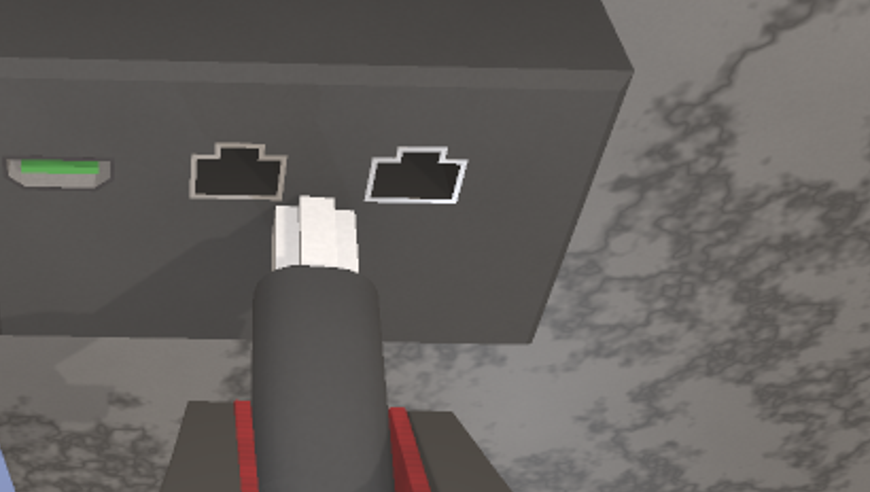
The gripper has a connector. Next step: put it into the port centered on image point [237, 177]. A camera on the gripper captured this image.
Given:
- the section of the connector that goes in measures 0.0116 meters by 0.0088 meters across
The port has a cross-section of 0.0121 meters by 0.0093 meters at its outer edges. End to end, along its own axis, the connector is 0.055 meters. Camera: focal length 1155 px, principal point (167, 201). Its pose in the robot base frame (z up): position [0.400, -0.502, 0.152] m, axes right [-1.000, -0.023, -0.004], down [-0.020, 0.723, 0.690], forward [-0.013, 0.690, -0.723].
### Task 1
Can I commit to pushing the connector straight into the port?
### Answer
Not yet. Tilt the connector's tail end 3.6 degrees right, pivoting on its tip. Shift the connector 10.4 mm left and 10.1 mm toward the camera. Then push it straight in.
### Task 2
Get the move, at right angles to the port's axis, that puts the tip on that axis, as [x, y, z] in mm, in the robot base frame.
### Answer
[11.8, -8.4, 0.0]
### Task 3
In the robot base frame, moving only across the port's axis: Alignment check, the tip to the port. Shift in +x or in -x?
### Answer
+x
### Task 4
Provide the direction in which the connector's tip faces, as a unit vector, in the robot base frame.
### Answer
[-0.06, 0.00, -1.00]
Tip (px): (312, 222)
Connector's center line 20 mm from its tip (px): (315, 324)
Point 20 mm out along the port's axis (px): (243, 279)
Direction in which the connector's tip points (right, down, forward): [0.07, -0.69, 0.72]
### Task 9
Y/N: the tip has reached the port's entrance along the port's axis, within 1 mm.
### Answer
Yes
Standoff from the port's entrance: 0.5 mm
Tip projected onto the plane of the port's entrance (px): (312, 220)
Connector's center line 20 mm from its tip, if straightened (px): (325, 325)
